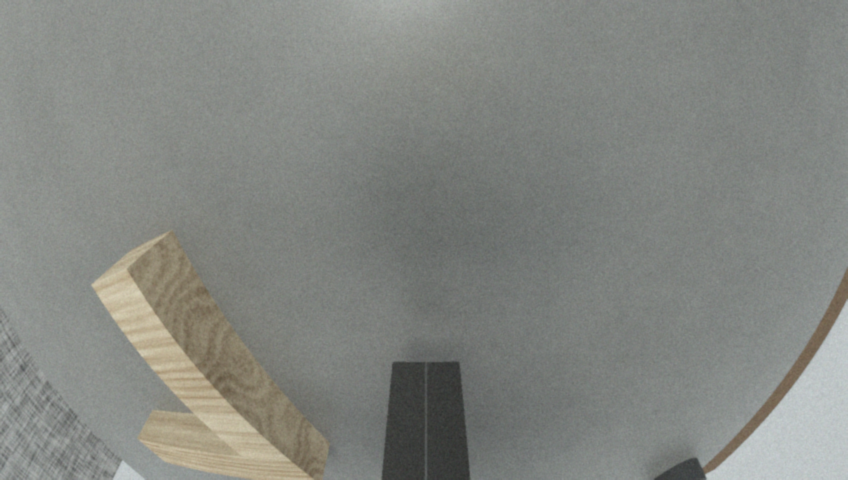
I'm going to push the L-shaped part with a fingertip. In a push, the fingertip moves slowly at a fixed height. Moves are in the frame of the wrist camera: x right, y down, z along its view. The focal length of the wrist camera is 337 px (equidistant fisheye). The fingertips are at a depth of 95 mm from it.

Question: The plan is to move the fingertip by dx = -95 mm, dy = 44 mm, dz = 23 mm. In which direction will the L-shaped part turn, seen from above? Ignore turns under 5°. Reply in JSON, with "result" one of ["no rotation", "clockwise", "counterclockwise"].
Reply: {"result": "no rotation"}

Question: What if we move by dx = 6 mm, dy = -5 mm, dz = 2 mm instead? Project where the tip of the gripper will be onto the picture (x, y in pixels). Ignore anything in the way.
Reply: [444, 357]

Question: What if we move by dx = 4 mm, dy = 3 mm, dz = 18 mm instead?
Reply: [436, 363]

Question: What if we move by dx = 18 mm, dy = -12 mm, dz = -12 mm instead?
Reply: [494, 349]
